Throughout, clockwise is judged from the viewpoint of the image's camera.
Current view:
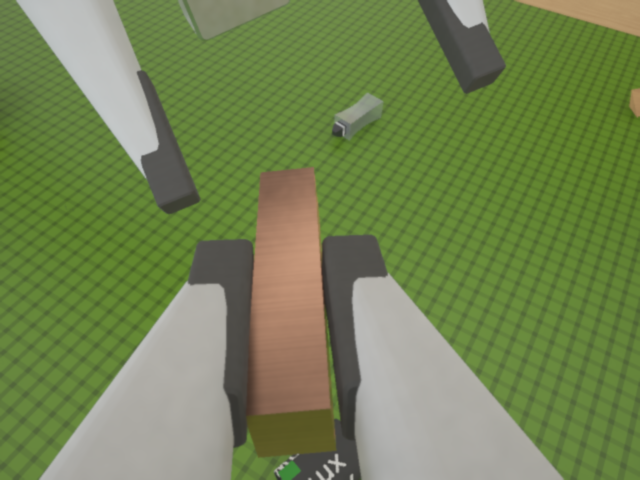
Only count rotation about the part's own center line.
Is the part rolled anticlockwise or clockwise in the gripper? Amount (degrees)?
6 degrees anticlockwise
